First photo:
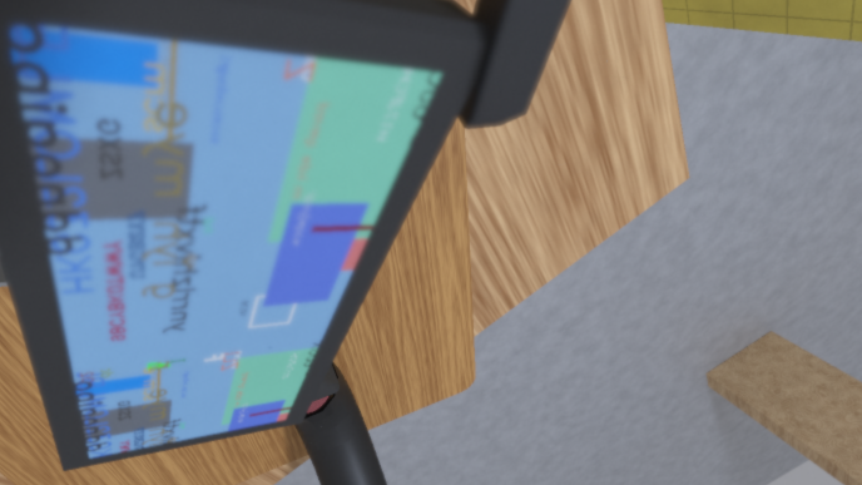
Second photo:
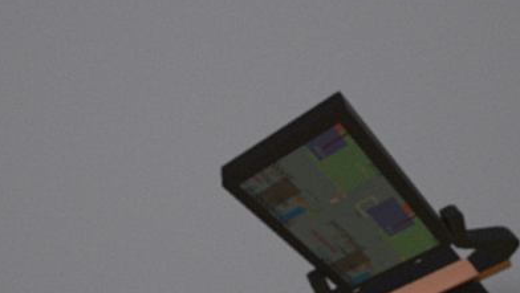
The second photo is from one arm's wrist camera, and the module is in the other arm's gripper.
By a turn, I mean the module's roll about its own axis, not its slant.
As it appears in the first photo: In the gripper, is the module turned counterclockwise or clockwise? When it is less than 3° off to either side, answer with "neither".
Counterclockwise
